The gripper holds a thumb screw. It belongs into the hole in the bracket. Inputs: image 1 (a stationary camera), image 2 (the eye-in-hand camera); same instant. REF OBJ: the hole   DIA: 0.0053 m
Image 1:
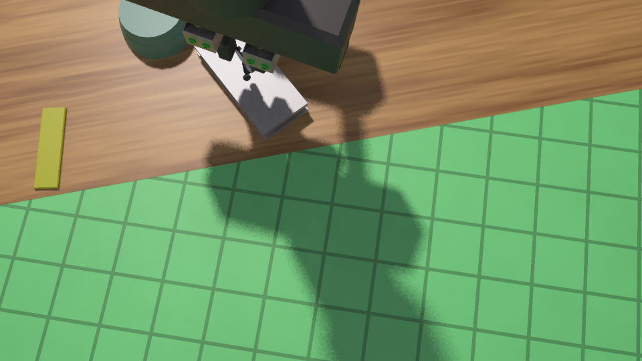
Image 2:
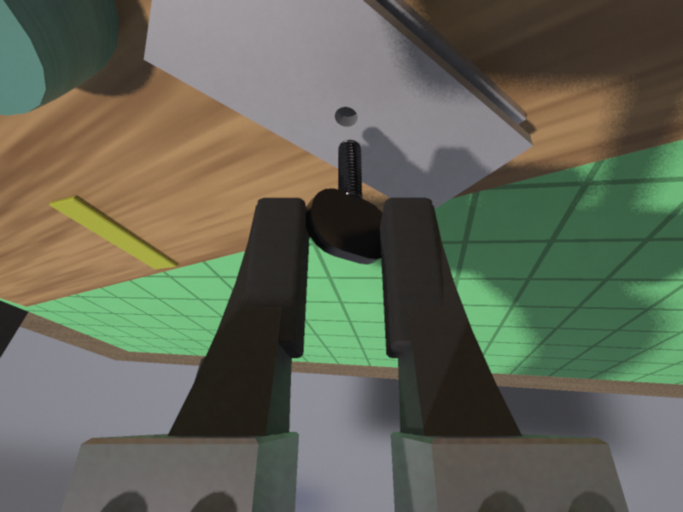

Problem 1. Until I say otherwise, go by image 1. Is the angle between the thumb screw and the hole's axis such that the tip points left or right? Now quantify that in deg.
Left, 2°

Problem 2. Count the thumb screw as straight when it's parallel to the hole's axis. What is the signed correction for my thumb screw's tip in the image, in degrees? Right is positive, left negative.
2°

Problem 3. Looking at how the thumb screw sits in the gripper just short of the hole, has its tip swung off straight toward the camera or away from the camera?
Its tip has swung 7° away from the camera.

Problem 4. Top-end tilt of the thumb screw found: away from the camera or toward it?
The top end is tilted 7° toward the camera.

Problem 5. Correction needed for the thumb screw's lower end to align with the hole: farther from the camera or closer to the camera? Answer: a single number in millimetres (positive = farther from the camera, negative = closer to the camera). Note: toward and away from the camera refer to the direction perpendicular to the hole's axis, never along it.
1.0

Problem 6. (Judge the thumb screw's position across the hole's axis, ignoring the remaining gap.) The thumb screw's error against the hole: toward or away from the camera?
Toward
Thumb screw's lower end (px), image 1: [247, 71]
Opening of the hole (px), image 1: [246, 77]
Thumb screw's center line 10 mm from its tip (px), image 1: [246, 65]
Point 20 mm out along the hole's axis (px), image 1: [242, 63]
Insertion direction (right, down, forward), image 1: [0.02, 0.28, 0.96]
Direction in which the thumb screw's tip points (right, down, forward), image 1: [-0.05, 0.18, 0.98]
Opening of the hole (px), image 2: [346, 117]
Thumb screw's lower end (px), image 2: [349, 147]
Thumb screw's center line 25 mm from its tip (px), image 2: [350, 251]
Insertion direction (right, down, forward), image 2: [0.10, -0.86, 0.51]
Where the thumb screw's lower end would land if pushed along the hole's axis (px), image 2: [353, 117]
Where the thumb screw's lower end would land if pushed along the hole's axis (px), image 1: [249, 78]

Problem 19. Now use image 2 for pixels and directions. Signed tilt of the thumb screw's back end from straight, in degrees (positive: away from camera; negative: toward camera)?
+4°

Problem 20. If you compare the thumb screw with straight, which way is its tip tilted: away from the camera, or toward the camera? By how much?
Toward the camera, 4 degrees
